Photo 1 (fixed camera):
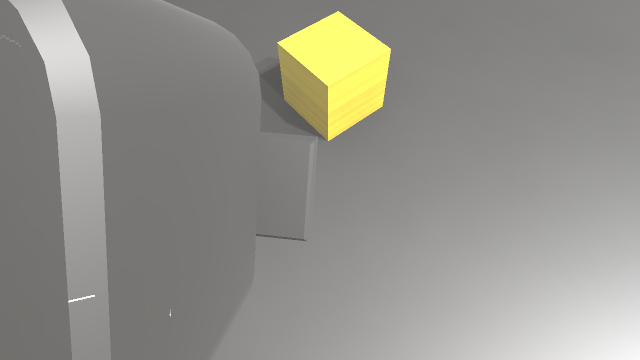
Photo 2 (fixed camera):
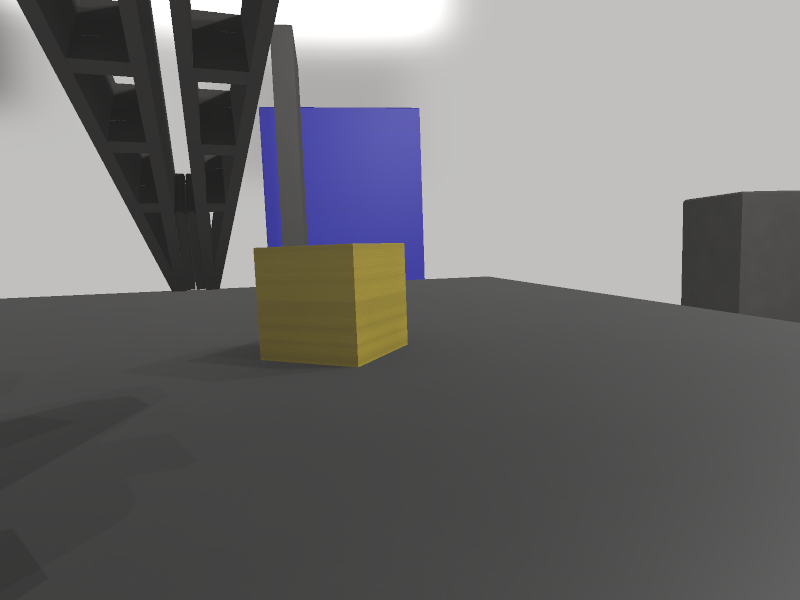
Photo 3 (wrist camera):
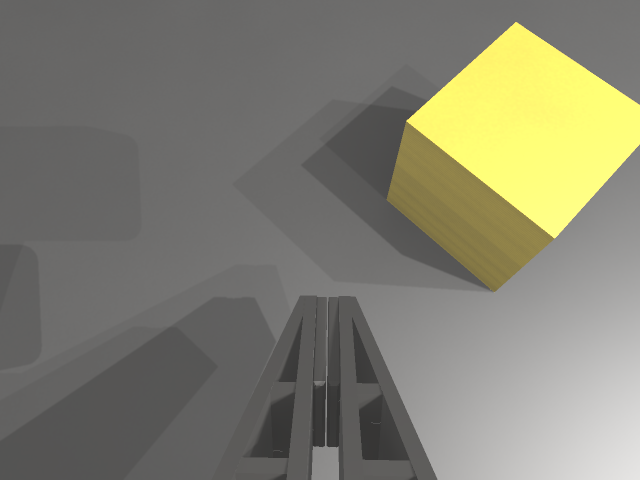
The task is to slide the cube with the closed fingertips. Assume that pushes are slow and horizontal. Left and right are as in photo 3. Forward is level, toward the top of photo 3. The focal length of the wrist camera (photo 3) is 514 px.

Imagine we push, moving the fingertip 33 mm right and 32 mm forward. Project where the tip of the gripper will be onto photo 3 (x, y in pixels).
(487, 170)

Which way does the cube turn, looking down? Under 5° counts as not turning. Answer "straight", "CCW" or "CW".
straight
